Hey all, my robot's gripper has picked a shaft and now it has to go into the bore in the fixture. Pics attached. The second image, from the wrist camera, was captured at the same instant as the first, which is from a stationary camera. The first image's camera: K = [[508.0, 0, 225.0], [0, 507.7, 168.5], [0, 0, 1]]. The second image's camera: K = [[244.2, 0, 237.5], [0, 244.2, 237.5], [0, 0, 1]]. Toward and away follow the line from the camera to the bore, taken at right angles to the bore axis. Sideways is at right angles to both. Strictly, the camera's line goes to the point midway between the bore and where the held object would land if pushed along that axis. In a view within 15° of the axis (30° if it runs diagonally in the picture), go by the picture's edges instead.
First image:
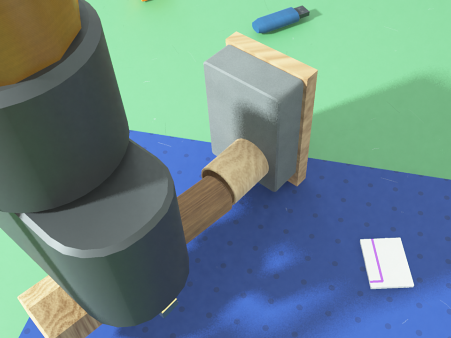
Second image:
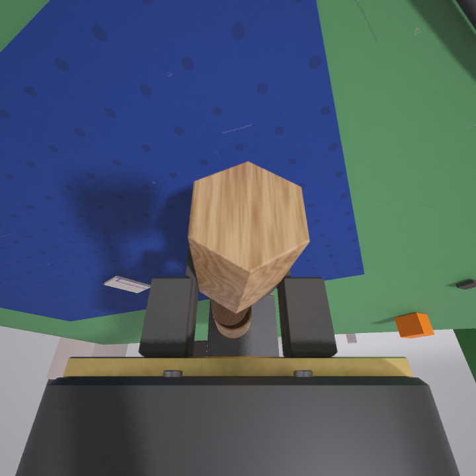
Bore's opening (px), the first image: (218, 187)
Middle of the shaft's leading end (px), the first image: (220, 191)
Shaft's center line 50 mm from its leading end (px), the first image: (153, 241)
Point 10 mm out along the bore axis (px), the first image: (206, 197)
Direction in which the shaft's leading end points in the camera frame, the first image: [0.72, -0.52, 0.46]
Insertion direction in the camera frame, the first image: [0.66, -0.59, 0.46]
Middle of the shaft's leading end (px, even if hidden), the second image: (229, 307)
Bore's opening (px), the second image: (232, 309)
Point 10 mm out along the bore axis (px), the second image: (232, 306)
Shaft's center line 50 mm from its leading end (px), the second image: (233, 286)
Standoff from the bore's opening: 1.1 mm
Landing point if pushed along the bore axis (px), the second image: (229, 307)
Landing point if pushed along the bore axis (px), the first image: (221, 190)
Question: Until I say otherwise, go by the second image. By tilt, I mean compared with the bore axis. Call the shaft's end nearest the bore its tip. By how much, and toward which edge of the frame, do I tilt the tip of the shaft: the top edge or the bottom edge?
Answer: 3° toward the bottom edge
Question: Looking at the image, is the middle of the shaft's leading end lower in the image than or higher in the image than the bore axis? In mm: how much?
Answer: Higher, 1.4 mm
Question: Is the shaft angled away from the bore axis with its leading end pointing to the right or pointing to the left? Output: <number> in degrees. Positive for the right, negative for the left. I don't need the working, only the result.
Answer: -4
